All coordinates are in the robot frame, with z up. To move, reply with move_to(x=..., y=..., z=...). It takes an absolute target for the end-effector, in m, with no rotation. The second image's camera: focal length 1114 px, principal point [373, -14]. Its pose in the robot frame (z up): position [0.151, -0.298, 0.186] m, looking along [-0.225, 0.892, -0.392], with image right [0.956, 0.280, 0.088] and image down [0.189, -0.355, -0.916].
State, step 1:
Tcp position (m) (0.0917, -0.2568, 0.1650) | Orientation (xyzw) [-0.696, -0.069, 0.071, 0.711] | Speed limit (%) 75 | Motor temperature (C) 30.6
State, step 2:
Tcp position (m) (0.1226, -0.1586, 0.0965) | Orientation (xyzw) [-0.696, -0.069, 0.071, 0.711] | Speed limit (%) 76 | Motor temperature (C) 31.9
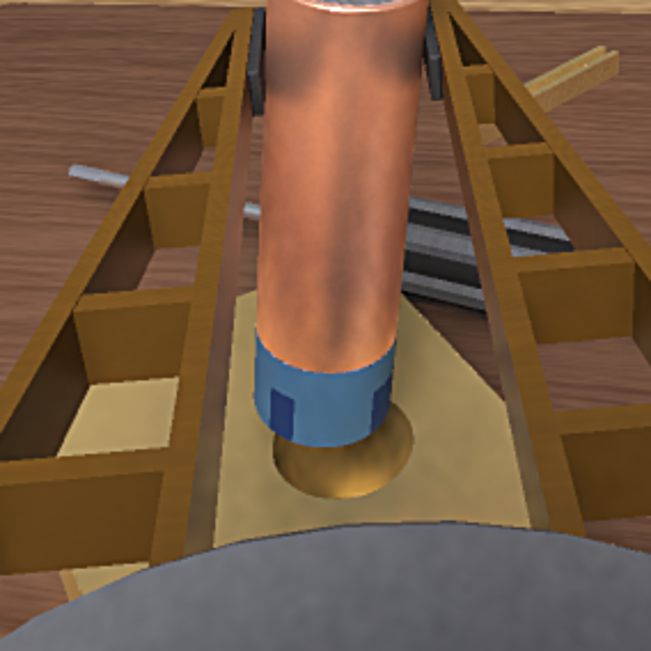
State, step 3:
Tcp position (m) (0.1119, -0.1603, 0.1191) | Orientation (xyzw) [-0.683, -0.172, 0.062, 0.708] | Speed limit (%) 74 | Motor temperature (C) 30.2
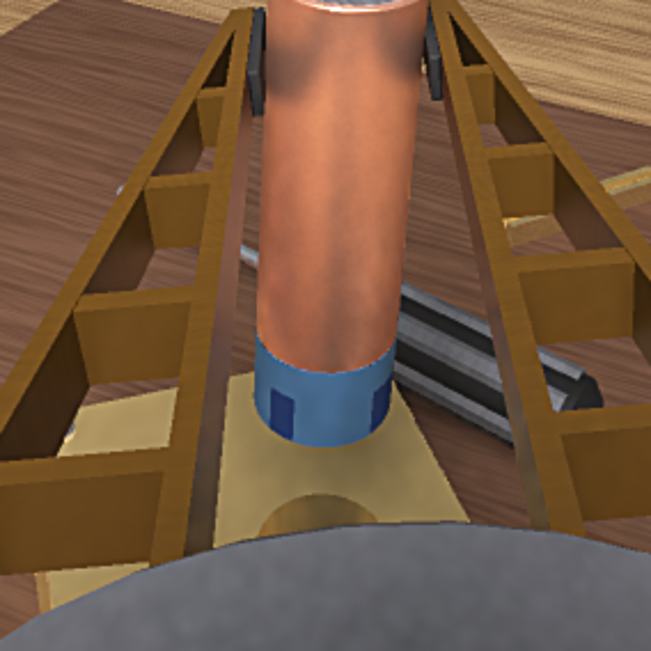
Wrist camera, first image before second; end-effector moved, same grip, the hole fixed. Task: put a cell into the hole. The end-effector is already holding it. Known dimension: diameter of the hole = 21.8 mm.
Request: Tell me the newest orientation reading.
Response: [-0.683, -0.172, 0.062, 0.708]
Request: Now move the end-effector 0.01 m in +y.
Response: move_to(x=0.1119, y=-0.1503, z=0.1191)
